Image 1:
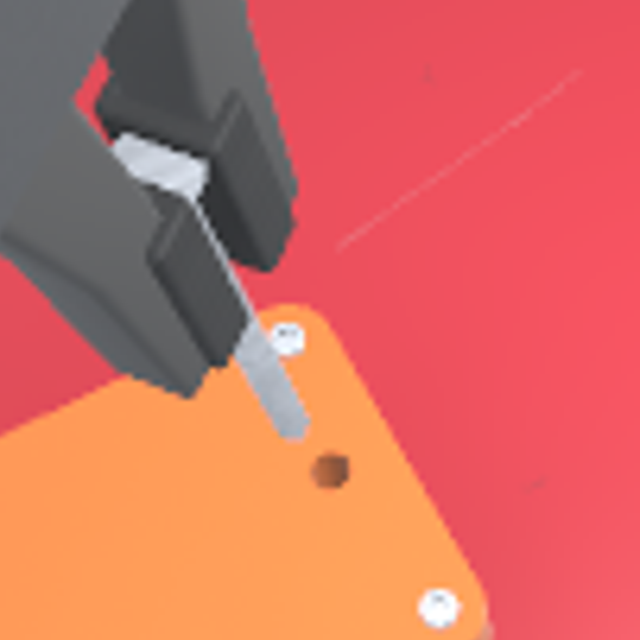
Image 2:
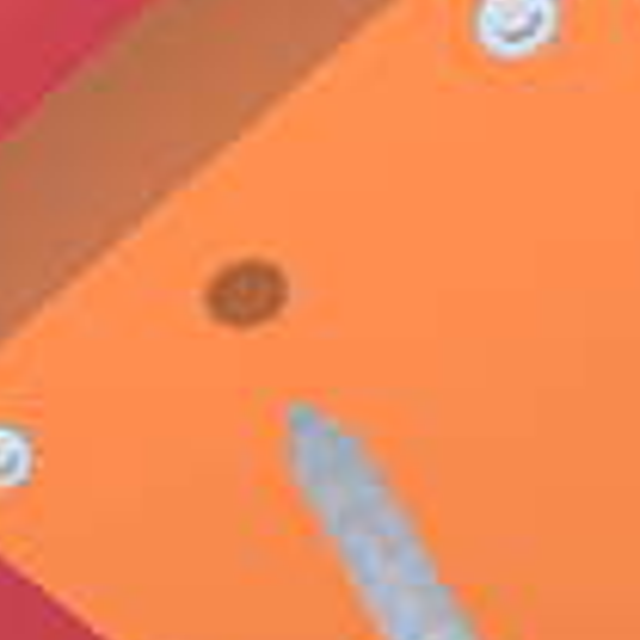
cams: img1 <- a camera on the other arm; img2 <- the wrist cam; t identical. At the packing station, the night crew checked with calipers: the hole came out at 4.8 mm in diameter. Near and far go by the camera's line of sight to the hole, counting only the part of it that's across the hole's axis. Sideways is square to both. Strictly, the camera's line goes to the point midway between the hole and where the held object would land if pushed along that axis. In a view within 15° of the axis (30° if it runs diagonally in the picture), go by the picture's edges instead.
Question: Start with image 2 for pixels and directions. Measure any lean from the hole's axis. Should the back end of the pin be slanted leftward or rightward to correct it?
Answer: It should be slanted leftward.

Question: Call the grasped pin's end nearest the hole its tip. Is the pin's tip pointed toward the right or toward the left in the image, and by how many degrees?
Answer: Toward the left, 8°

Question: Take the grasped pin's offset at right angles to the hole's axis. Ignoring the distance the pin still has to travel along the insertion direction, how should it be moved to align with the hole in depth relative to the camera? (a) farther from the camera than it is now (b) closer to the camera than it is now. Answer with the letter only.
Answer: b

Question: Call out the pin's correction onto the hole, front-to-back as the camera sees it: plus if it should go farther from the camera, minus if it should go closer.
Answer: -2.0 mm

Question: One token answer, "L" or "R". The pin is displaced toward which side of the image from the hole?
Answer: R

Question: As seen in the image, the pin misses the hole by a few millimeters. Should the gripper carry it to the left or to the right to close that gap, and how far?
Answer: To the left, 1.0 mm
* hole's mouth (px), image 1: (330, 470)
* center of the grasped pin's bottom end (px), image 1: (301, 439)
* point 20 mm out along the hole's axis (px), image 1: (308, 392)
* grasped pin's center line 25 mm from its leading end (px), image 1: (258, 362)
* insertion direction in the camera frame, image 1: [0.04, 0.56, 0.83]
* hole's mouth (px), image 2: (247, 297)
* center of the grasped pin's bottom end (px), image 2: (295, 404)
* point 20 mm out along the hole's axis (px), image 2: (293, 468)
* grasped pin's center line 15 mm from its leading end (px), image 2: (372, 542)
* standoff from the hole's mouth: 10.4 mm
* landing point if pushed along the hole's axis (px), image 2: (271, 319)
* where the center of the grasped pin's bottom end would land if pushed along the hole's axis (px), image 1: (313, 478)

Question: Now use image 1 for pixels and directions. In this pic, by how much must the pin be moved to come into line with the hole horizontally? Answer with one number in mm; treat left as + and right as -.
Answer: -2.2 mm

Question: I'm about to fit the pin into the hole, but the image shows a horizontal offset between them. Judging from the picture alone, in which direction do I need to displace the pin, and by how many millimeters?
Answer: Right, 2.2 mm.
